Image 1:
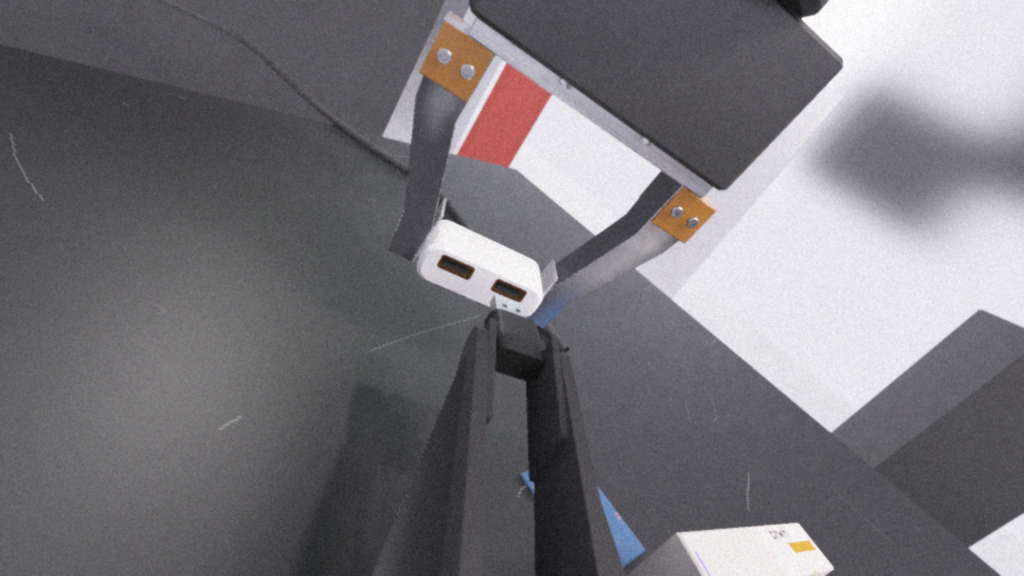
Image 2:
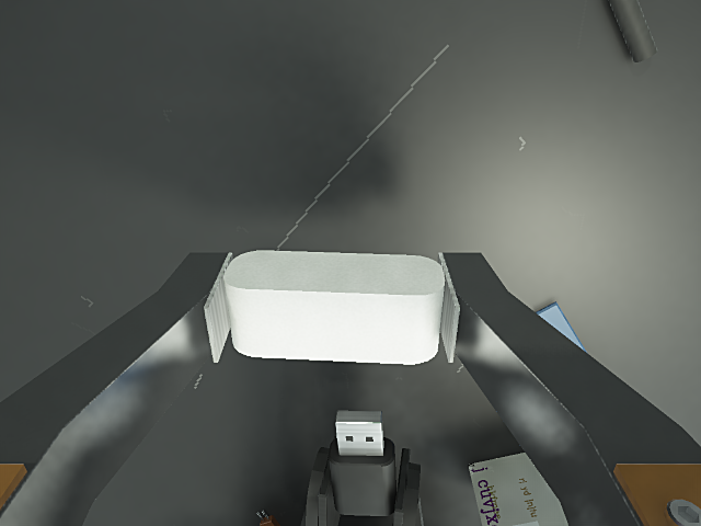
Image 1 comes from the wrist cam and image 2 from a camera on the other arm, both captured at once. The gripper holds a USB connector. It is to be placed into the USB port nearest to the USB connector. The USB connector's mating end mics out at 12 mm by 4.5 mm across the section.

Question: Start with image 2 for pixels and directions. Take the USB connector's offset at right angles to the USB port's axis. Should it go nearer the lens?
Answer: No
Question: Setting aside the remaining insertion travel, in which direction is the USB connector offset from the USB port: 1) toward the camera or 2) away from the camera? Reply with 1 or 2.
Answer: 1
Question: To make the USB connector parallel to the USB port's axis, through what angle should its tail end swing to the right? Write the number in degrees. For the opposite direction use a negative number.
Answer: -4
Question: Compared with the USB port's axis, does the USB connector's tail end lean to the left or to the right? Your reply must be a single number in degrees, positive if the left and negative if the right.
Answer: -4
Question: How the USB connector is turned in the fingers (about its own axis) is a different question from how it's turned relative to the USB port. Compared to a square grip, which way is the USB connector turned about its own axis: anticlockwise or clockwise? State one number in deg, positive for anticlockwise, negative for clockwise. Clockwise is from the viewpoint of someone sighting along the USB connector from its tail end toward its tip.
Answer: -6
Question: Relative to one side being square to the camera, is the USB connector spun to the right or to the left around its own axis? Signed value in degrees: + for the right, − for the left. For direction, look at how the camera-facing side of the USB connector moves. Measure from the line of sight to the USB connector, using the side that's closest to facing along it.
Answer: -8
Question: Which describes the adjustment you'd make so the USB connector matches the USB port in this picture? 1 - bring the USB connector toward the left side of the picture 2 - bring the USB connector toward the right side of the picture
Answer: 2
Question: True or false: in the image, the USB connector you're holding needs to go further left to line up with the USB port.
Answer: False
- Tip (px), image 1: (506, 303)
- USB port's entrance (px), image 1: (508, 290)
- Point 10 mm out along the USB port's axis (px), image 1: (509, 305)
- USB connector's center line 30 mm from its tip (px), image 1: (516, 360)
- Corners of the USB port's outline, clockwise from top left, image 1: (498, 280), (525, 292), (519, 301), (492, 289)
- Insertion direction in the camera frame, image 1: [-0.03, -0.56, 0.83]
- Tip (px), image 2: (358, 416)
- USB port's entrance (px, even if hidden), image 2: (377, 350)
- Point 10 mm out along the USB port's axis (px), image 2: (376, 380)
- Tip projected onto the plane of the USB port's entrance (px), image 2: (359, 363)
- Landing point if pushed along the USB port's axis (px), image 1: (505, 276)
